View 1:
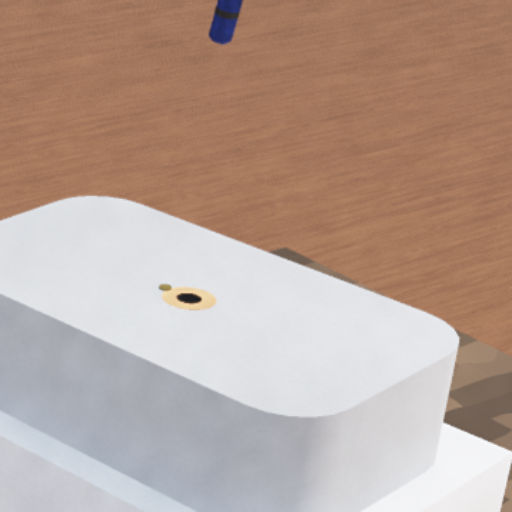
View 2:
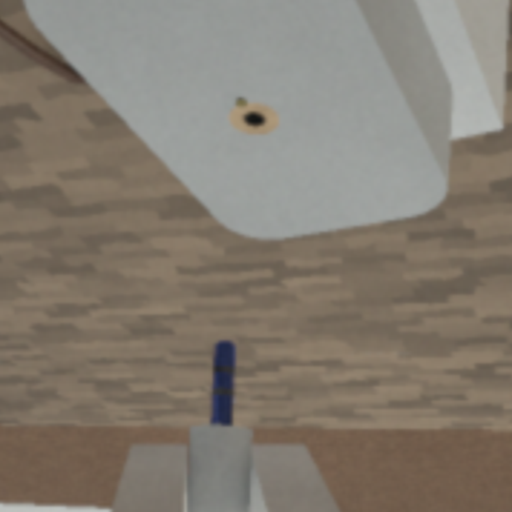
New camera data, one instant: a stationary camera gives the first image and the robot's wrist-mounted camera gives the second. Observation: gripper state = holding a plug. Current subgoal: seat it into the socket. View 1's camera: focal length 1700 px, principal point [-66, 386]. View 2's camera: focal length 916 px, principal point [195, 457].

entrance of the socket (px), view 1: [189, 298]
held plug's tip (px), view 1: [219, 40]
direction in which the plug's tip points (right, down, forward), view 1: [-0.16, 0.79, 0.59]
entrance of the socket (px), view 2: [254, 119]
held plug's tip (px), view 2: [225, 342]
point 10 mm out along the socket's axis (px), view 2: [247, 169]
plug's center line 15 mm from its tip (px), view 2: [221, 435]
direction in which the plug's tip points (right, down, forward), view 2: [0.05, -0.99, 0.10]
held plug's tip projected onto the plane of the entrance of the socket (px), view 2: [254, 118]
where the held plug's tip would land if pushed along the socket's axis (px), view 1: [189, 298]

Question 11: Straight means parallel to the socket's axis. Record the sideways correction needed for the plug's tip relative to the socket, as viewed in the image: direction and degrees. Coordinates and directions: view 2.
Right, 5°

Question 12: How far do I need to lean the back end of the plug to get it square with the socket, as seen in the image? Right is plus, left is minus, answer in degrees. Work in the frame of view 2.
-5°

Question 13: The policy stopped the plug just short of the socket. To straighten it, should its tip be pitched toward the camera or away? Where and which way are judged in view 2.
Its tip should be pitched away from the camera.

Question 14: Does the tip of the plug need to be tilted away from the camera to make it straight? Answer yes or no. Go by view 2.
yes
